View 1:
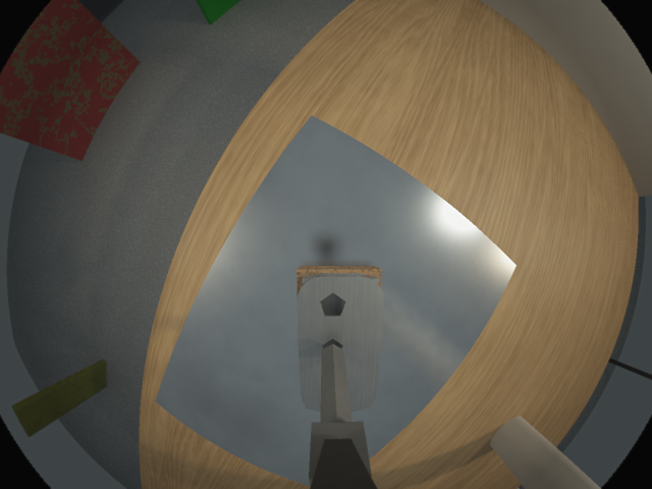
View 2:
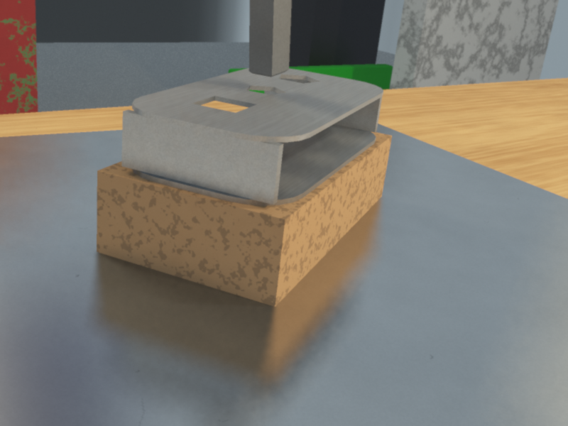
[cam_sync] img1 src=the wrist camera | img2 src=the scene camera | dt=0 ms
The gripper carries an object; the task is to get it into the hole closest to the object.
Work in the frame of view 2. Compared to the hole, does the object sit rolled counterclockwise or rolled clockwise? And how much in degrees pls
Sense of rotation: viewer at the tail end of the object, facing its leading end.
0 deg
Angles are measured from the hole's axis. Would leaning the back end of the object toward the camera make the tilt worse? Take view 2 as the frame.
Yes
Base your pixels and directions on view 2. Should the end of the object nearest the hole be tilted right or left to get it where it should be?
left
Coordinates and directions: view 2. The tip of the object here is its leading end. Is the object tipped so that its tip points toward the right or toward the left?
Its tip points toward the right.
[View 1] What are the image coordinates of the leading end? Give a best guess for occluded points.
(332, 351)
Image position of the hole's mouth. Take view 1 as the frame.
(332, 348)
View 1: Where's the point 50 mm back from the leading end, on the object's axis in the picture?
(335, 406)
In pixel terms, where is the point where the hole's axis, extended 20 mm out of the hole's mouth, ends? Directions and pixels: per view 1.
(333, 361)
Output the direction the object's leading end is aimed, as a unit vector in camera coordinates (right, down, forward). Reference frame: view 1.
[0.00, -0.19, 0.98]
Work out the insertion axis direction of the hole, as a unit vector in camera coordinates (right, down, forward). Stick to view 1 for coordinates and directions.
[0.00, 0.00, 1.00]
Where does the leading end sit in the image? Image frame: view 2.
(267, 70)
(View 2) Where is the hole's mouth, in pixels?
(265, 89)
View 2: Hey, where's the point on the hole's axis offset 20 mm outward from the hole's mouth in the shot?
(270, 36)
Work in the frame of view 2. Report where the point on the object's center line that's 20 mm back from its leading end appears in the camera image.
(268, 18)
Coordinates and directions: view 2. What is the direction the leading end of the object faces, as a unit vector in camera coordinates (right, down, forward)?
[-0.03, 0.85, 0.53]
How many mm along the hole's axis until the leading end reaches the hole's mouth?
7.2 mm
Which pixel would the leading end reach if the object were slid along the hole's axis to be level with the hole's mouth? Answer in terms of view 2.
(265, 89)
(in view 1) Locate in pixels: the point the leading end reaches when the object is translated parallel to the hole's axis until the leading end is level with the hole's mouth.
(332, 347)
